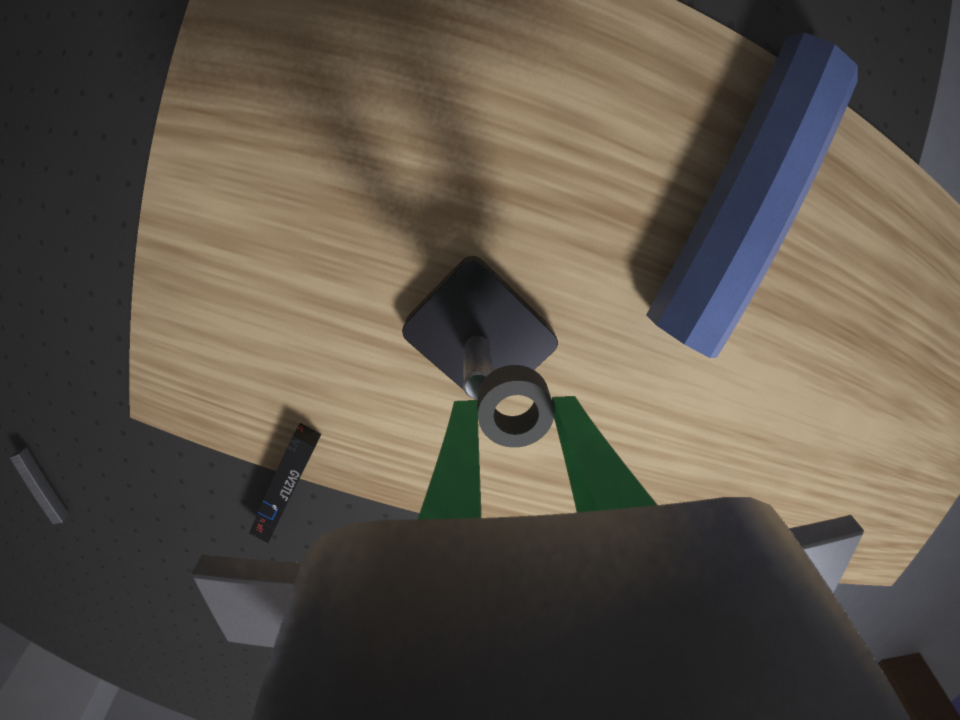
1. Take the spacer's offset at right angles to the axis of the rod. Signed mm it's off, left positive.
-10.0 mm
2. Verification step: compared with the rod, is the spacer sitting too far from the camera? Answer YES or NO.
YES
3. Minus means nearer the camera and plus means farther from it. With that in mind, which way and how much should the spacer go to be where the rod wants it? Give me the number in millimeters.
-4.0 mm
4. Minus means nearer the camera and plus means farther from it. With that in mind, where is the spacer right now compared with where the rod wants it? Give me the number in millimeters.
+4.0 mm
